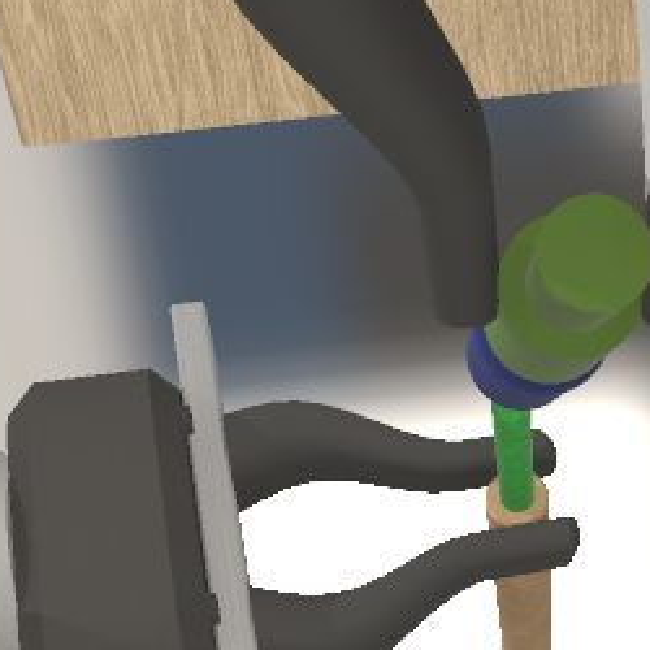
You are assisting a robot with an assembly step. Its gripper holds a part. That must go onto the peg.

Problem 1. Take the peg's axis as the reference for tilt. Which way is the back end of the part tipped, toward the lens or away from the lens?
Toward the lens

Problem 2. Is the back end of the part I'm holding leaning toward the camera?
Yes.

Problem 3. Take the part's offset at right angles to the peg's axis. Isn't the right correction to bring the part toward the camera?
No

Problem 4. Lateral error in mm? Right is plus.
2.0 mm

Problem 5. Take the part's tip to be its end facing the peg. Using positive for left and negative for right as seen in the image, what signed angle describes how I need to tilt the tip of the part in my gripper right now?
-7°

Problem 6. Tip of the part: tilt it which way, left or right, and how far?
7° to the right

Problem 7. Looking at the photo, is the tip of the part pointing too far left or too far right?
It's pointing too far left.
